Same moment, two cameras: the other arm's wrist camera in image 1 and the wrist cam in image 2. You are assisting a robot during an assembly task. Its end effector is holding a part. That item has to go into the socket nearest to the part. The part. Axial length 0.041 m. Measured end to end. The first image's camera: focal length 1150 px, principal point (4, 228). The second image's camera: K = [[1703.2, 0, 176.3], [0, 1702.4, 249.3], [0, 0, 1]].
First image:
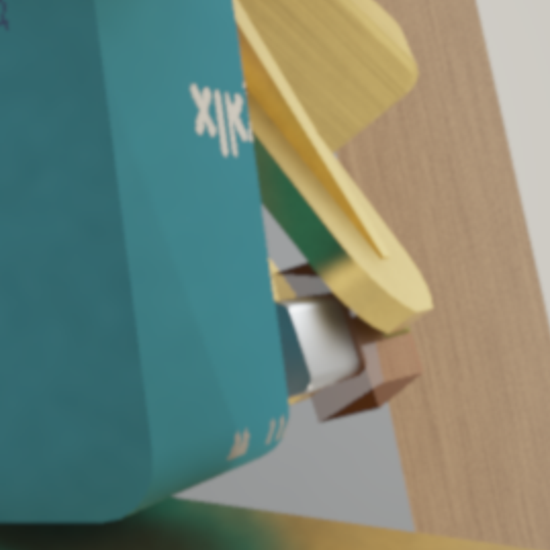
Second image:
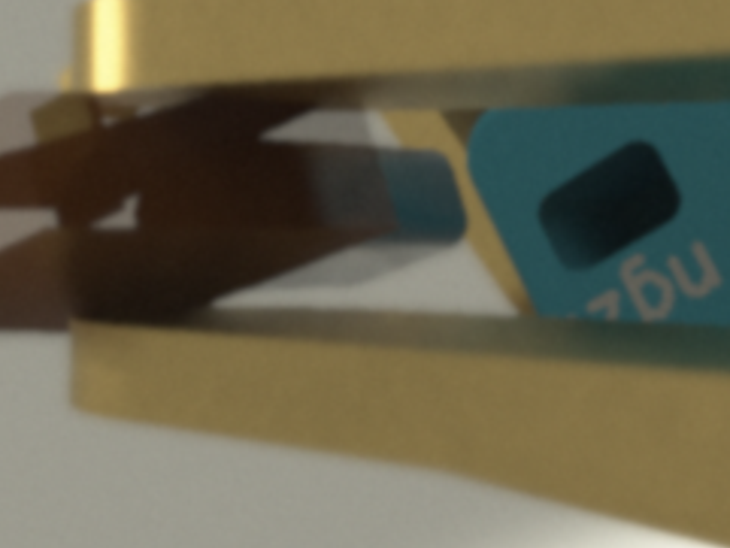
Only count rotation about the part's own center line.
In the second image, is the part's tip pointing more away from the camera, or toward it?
away
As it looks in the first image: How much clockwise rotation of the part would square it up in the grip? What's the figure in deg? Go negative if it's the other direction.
-20
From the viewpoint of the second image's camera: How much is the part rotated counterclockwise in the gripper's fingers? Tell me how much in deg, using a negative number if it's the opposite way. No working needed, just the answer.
20
